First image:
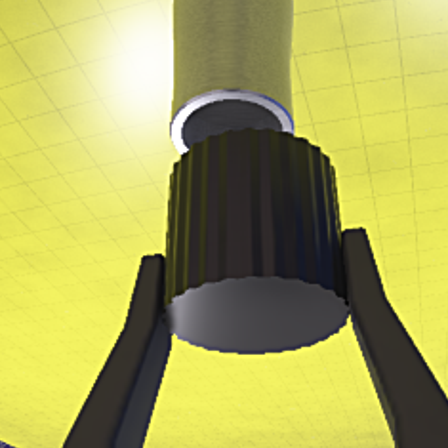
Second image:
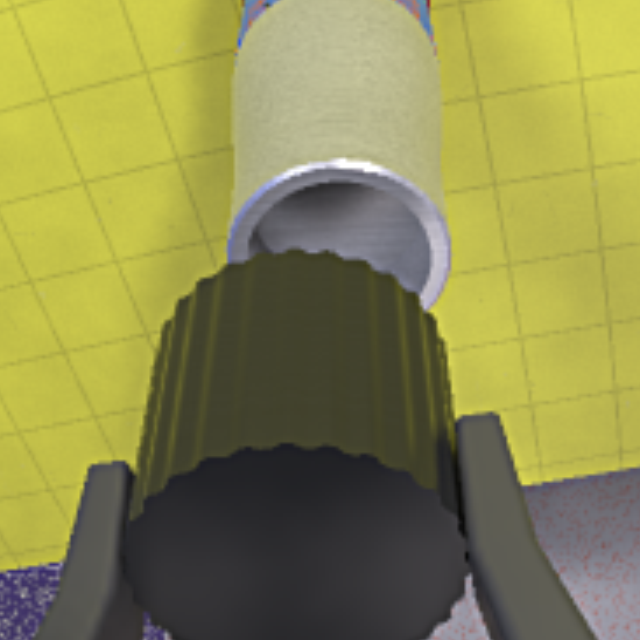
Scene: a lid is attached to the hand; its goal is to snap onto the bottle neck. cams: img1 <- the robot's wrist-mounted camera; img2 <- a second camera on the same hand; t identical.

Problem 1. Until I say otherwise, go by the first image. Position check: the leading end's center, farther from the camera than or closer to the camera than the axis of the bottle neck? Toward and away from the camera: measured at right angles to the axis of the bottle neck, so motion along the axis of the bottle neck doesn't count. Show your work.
The first image: leading end at [252, 182], bottle neck at [232, 134]
The second image: leading end at [301, 372], bottle neck at [339, 261]
Let g be the gap along the axis, d the offset away from the first image's camera, and s the offset to the right in the first image
s ≈ 4.4 mm
In the first image it looks 9.8 mm out along the axis: 0.75 g + 0.66 d - 0.01 s = 9.8
In the second image it looks 12.7 mm out along the axis: 0.56 g - 0.83 d - 0.04 s = 12.7
Solving: g = 16.8 mm, d = -4.2 mm
Answer: Closer
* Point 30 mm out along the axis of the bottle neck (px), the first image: [232, 248]
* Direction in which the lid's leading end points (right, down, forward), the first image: [-0.03, -0.88, 0.47]
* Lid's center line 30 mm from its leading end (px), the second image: [296, 565]
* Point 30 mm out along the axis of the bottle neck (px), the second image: [341, 421]
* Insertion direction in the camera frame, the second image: [0.00, -0.72, 0.69]
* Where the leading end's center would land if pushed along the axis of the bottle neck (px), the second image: [303, 288]
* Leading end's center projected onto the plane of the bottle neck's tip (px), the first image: [251, 122]
